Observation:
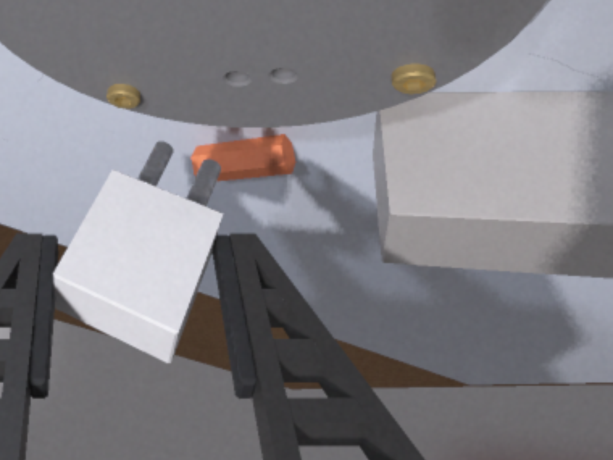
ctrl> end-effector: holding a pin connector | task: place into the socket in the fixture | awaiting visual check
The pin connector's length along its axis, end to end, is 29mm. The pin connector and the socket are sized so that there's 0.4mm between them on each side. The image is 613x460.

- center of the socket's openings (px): (260,77)

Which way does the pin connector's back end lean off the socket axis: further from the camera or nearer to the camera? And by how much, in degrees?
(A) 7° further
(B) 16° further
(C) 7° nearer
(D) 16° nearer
D

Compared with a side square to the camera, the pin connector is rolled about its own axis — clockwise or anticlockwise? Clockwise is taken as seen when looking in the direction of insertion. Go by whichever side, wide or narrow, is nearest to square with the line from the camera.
anticlockwise

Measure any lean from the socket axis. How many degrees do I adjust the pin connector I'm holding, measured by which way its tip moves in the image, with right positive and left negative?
-14°
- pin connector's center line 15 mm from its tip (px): (152,231)

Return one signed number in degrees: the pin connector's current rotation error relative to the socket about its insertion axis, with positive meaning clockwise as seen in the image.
19

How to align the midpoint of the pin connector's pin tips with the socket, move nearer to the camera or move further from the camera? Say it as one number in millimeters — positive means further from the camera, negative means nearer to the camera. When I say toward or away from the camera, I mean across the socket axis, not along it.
2.3
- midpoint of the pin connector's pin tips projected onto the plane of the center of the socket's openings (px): (196,66)
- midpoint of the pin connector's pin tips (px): (187,156)

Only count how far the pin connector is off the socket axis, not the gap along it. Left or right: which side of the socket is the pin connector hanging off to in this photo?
left

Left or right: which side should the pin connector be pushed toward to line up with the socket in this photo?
right
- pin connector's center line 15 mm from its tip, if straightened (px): (178,250)
